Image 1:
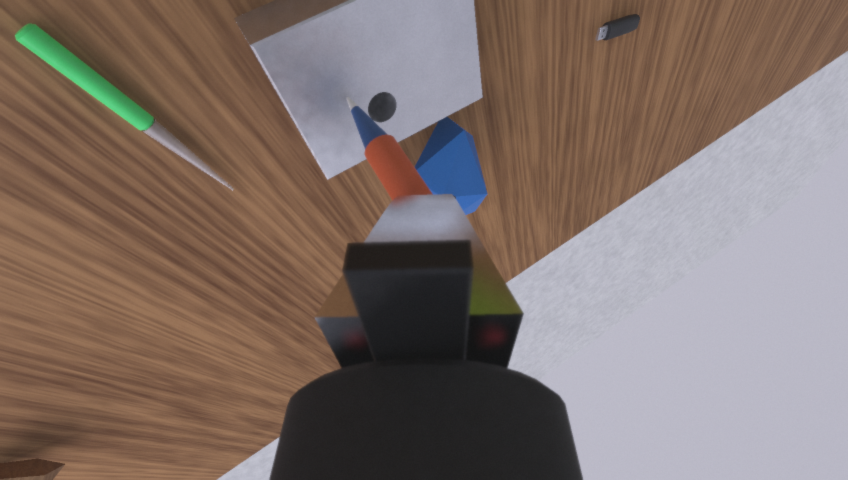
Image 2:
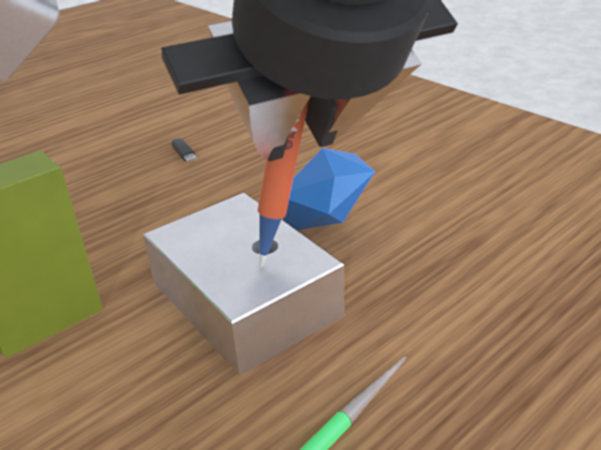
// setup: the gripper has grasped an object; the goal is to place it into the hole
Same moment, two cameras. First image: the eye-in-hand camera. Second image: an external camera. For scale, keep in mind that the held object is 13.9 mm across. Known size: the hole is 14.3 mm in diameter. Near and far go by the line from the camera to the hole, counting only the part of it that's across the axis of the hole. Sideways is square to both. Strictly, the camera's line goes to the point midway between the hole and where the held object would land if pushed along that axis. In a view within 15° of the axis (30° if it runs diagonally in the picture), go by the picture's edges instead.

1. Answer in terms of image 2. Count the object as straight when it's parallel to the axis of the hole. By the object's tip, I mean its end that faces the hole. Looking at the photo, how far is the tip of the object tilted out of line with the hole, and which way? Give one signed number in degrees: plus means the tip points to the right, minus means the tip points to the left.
-15°
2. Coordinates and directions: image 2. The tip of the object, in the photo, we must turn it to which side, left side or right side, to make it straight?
right
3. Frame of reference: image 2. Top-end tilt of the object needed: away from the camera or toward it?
The top end needs tilting 8° toward the camera.
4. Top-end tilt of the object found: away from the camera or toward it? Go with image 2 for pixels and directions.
The top end is tilted 8° away from the camera.
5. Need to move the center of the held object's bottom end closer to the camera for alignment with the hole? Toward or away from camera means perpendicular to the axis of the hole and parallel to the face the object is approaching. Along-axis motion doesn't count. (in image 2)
No
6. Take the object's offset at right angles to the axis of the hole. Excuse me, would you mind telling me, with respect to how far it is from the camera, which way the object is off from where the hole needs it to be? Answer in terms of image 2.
Too near the camera
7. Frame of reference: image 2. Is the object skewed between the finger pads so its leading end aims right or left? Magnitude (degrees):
16° left
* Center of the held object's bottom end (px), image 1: (347, 98)
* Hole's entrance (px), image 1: (382, 107)
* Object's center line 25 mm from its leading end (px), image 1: (374, 138)
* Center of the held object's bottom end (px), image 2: (260, 266)
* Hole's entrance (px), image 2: (265, 246)
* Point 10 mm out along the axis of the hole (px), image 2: (263, 231)
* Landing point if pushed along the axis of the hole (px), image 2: (261, 267)
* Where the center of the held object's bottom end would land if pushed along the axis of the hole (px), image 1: (347, 97)
